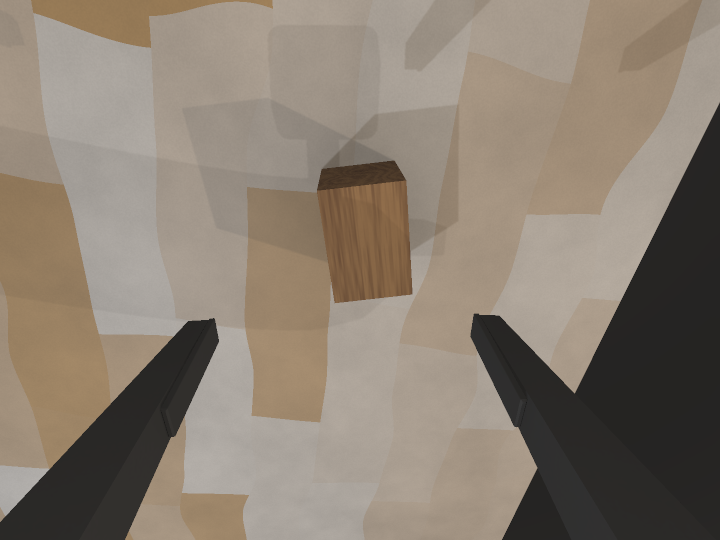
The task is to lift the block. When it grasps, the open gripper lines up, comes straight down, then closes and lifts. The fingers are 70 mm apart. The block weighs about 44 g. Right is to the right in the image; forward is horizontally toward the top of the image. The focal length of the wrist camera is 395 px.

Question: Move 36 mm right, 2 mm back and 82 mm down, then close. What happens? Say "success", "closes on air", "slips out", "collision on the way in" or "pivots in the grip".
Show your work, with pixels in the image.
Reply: Open fingertips: (346, 227) and (495, 226)
Their height above the table: 20 mm
Way in: a finger hits the block at (344, 251).
Answer: collision on the way in
